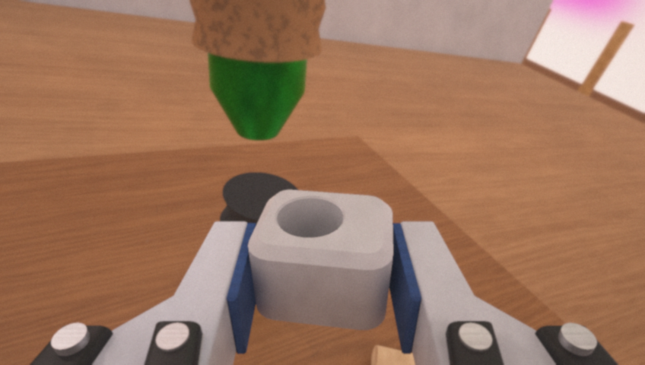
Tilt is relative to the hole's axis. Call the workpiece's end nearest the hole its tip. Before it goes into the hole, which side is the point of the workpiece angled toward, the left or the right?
It's angled toward the left.
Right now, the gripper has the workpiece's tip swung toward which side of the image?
Left
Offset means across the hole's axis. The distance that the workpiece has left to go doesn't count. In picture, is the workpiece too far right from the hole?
No
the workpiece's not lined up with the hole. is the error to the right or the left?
to the left
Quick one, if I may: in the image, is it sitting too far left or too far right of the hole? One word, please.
left
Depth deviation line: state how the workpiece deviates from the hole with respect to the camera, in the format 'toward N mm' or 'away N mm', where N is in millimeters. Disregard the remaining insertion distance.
toward 9.1 mm
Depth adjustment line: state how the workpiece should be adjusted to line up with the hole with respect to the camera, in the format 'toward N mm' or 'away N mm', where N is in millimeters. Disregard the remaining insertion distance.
away 9.1 mm
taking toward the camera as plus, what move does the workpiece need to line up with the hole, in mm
-9.1 mm
